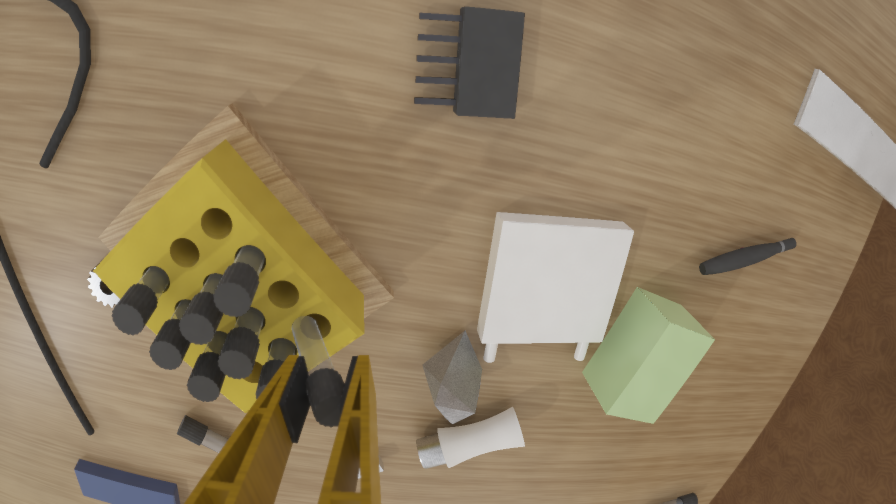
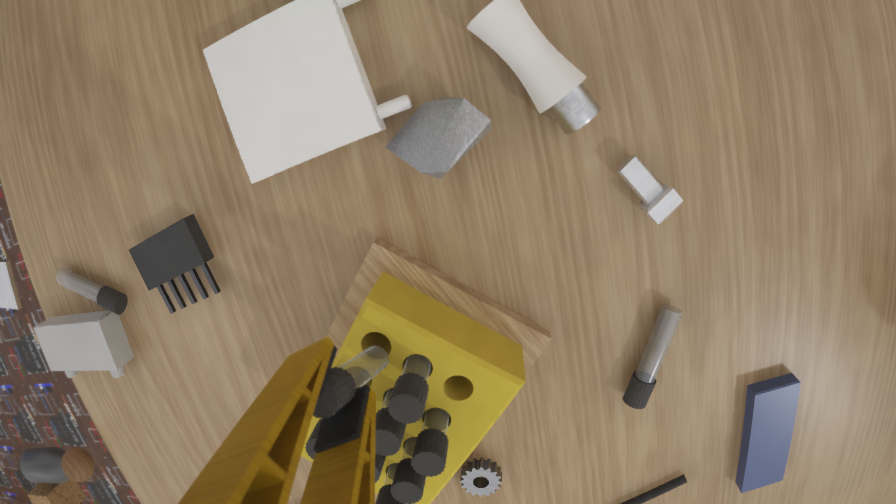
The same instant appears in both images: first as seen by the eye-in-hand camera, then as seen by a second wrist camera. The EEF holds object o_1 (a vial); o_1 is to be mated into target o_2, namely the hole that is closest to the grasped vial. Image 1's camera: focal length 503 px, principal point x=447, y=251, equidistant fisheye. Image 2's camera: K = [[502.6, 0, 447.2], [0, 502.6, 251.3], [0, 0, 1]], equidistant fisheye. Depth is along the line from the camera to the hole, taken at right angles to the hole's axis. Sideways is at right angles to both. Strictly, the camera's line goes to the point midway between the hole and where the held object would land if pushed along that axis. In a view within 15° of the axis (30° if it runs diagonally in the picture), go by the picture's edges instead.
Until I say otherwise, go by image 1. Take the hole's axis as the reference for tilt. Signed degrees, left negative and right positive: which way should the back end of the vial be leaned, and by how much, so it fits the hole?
-15.1°
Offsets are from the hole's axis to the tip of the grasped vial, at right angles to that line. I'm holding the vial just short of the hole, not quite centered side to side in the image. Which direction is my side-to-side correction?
Rightward.
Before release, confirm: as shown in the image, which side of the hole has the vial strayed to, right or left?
Left
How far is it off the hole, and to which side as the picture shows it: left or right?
4.3 mm to the left
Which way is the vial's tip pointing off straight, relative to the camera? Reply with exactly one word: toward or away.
away
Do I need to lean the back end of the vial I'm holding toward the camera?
No.
